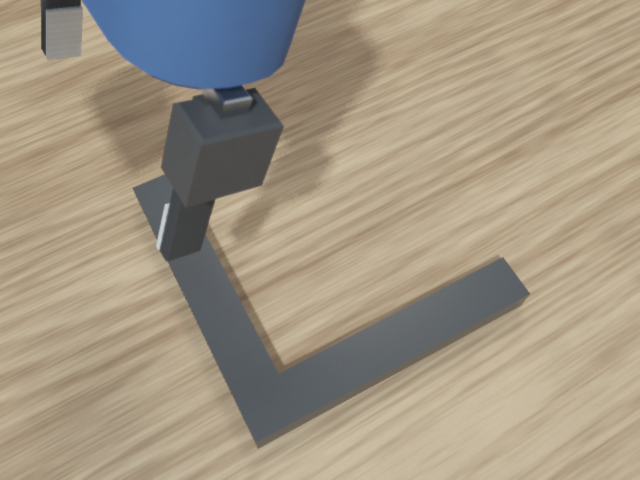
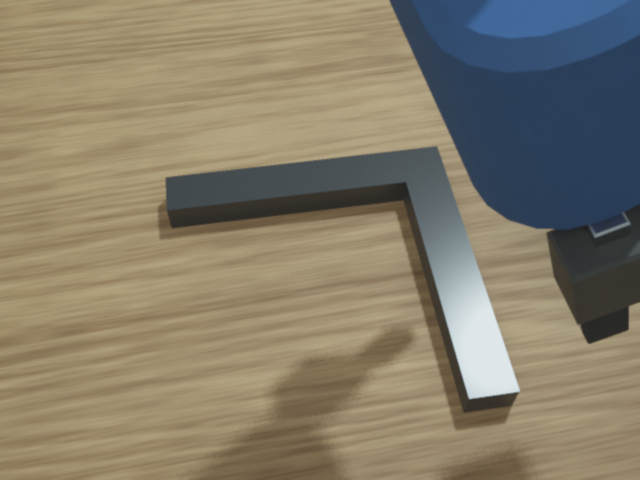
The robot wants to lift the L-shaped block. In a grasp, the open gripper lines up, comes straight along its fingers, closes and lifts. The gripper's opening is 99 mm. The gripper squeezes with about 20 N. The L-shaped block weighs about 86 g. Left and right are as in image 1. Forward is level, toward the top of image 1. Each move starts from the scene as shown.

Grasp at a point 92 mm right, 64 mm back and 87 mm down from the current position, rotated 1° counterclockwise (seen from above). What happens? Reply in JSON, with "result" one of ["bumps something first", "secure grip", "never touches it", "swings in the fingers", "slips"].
{"result": "secure grip"}

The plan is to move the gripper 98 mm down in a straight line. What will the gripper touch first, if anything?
The L-shaped block

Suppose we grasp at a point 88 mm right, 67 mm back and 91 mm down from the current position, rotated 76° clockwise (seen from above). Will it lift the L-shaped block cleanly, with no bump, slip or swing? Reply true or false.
false
